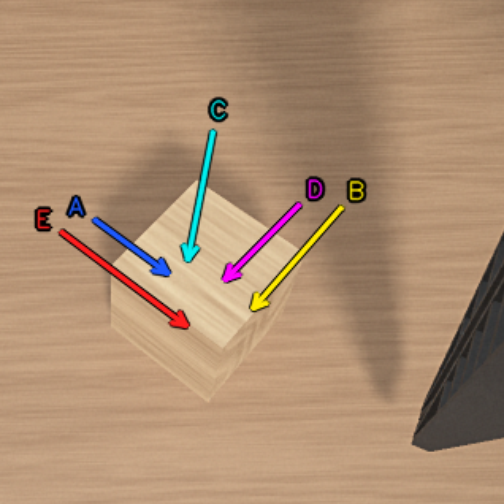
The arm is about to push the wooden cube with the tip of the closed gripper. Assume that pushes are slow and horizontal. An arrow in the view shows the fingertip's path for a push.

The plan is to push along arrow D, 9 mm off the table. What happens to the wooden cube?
It slides along with almost no turn.
